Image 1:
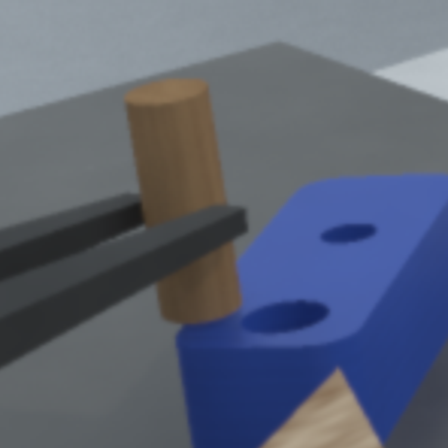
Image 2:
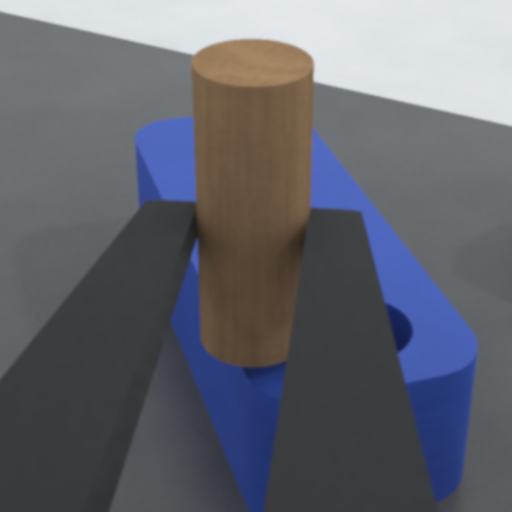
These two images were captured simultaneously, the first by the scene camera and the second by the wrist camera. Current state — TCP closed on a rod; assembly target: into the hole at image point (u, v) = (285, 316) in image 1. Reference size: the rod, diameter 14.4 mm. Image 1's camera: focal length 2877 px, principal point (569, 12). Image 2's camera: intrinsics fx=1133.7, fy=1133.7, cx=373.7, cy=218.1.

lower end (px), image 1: (201, 307)
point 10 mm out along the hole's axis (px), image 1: (277, 262)
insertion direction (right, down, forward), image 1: [0.11, 0.96, 0.26]
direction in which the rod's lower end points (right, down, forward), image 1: [0.12, 0.96, 0.27]
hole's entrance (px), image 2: (358, 328)
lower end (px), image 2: (254, 334)
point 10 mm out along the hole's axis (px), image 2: (361, 268)
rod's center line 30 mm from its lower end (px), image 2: (253, 136)
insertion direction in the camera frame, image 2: [-0.05, 0.86, 0.50]
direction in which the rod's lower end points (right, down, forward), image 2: [-0.05, 0.86, 0.51]
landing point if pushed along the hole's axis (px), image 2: (254, 346)
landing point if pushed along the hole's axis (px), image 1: (203, 318)
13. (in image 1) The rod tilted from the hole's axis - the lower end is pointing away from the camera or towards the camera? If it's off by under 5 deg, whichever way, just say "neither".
neither
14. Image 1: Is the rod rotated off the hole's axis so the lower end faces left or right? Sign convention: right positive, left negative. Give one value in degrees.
1
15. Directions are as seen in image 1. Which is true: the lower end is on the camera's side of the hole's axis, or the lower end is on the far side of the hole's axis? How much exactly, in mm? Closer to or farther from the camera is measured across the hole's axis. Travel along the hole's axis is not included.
far side, 5.6 mm
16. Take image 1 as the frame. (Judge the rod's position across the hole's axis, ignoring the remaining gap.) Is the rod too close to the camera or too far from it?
Too far
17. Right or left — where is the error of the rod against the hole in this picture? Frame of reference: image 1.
Left
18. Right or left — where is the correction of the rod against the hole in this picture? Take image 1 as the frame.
Right
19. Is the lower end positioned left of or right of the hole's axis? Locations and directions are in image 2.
left
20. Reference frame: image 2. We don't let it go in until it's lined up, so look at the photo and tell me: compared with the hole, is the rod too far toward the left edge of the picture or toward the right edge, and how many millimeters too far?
Toward the left edge, 14.3 mm
